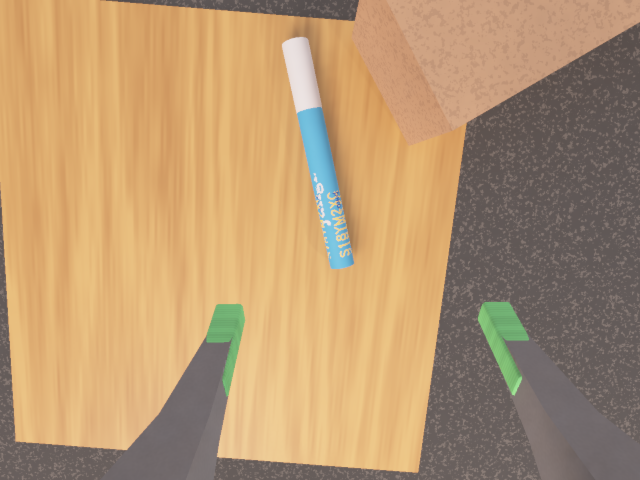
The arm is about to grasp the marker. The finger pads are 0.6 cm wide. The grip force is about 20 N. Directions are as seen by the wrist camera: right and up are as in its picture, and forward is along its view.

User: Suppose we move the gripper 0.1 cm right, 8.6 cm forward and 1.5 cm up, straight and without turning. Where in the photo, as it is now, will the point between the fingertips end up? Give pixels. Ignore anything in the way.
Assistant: [346, 258]

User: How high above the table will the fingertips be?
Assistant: 3.7 cm

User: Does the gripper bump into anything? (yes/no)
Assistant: no

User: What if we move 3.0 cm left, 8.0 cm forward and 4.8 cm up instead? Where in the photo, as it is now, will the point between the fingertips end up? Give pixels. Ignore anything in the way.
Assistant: [292, 199]

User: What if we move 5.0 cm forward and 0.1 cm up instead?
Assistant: [350, 290]

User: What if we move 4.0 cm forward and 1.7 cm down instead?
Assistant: [352, 332]

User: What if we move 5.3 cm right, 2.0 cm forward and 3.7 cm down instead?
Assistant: [487, 393]
